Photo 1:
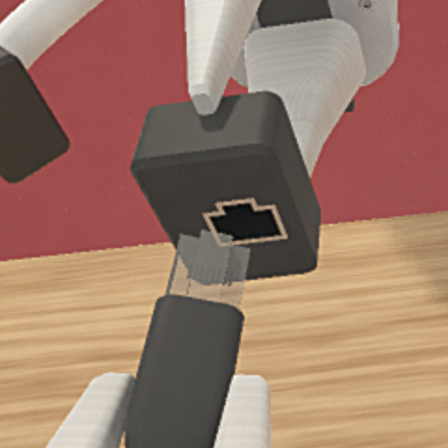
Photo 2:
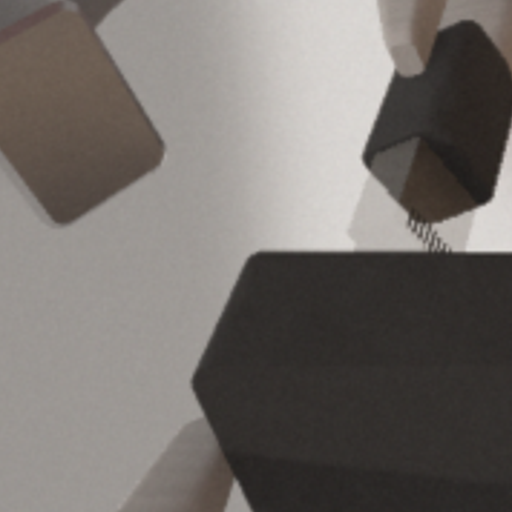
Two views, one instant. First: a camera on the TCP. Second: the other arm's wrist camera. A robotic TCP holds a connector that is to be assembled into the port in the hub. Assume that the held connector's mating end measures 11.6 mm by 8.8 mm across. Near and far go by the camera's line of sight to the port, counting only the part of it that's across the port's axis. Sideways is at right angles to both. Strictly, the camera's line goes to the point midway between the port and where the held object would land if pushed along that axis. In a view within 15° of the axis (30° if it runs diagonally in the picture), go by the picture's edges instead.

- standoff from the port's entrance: 16 mm
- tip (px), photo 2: (402, 260)
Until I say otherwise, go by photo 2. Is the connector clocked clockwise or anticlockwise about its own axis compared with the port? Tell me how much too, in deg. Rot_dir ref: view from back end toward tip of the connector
26° clockwise
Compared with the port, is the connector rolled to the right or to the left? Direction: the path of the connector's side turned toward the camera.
left
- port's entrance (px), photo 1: (246, 226)
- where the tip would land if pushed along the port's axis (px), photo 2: (372, 355)
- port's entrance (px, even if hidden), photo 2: (458, 361)
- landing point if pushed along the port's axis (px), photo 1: (225, 192)
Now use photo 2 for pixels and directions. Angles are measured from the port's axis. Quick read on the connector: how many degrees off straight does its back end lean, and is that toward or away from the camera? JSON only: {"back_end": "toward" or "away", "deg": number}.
{"back_end": "toward", "deg": 2}
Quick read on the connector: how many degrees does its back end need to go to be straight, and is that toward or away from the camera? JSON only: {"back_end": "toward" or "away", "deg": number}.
{"back_end": "away", "deg": 2}
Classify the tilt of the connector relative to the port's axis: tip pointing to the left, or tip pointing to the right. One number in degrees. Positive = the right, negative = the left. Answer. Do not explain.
0
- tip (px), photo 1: (214, 253)
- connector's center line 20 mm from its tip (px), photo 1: (193, 346)
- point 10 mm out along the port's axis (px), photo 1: (240, 263)
